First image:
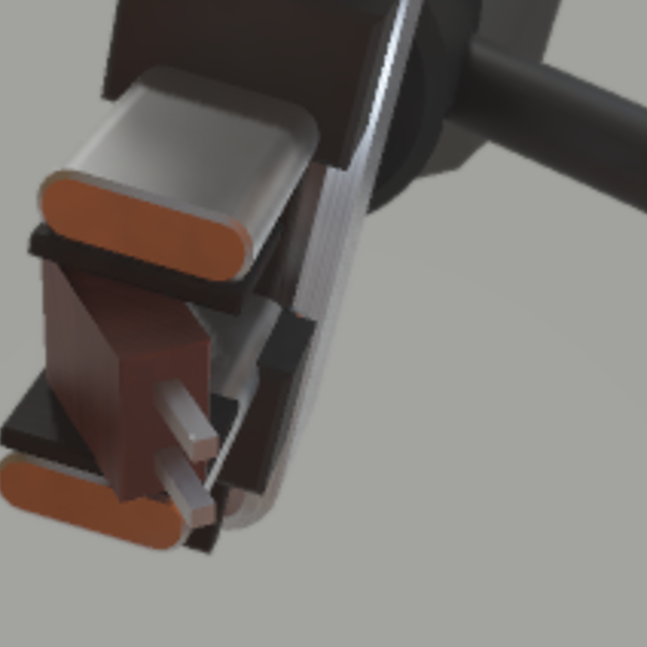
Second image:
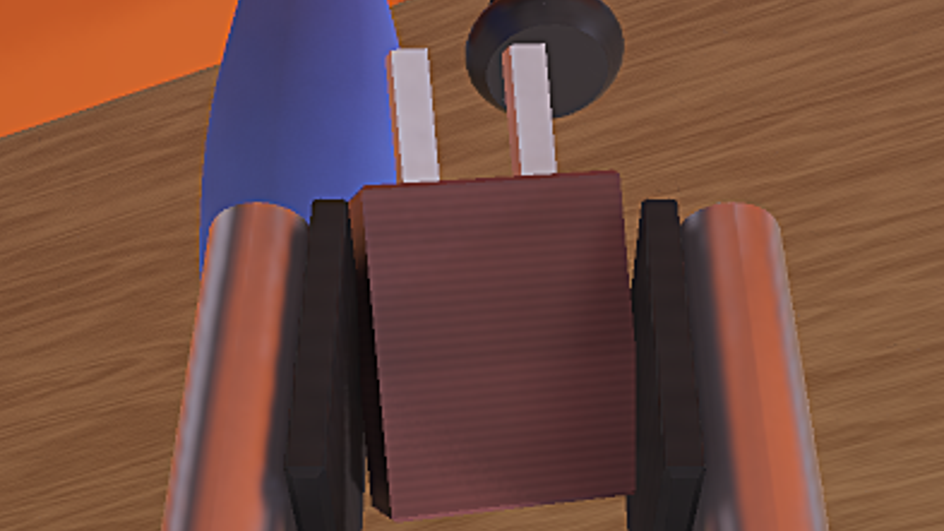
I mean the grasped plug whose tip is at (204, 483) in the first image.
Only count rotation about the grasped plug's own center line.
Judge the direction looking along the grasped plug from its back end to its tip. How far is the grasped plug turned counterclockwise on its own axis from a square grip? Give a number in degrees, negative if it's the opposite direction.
-13
